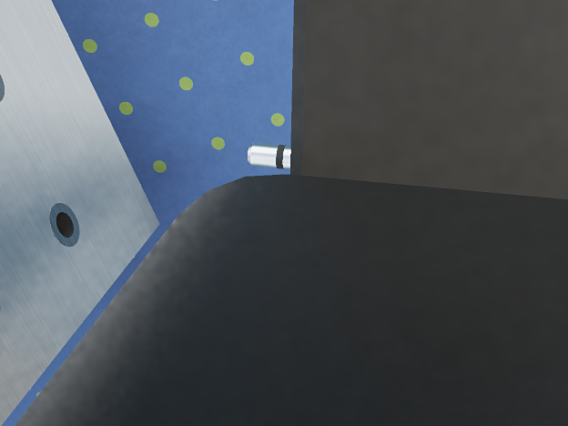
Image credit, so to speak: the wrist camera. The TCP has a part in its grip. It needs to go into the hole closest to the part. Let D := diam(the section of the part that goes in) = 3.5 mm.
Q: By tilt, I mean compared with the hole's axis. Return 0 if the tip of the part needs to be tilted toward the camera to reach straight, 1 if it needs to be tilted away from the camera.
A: 1
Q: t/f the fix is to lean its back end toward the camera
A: true
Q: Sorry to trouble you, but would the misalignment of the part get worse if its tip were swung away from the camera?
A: No
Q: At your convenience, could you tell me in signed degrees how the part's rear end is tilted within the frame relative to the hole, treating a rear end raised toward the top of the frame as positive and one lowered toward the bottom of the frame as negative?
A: -22°
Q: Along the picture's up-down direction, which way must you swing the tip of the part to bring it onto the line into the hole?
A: Downward
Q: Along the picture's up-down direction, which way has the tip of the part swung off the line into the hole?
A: Upward
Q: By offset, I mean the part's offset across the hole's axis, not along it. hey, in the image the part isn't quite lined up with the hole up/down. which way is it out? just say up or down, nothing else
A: up
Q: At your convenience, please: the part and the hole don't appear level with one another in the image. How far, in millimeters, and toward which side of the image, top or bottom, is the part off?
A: Toward the top, 2 mm
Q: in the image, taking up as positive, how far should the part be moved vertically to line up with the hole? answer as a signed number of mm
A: -2 mm
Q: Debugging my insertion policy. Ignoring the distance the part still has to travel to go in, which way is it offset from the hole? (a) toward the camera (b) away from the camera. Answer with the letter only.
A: b
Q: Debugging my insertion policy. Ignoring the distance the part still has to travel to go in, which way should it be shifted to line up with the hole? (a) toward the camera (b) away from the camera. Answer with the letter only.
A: a
